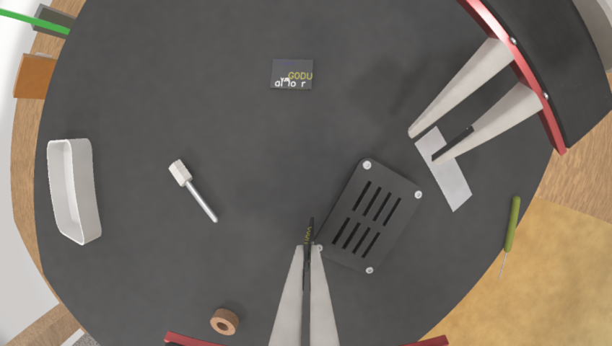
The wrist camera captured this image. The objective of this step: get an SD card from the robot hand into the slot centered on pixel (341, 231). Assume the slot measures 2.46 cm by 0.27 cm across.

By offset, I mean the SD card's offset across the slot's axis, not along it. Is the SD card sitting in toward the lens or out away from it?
in
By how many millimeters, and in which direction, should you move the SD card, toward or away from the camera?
4 mm away from the camera
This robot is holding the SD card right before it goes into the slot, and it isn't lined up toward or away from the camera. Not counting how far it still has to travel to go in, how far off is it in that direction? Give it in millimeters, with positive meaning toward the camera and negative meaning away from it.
+4 mm
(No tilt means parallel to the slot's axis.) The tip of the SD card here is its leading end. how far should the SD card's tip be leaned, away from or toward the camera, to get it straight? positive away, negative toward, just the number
+10°
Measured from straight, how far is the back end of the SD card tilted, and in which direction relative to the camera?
10°, away from the camera
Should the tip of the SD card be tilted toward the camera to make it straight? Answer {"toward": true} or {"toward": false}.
{"toward": false}
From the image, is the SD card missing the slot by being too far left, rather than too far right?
Yes
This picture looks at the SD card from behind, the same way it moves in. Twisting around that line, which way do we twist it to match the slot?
Clockwise.
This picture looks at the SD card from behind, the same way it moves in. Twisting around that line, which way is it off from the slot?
Counterclockwise.
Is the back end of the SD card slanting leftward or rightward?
It slants leftward.
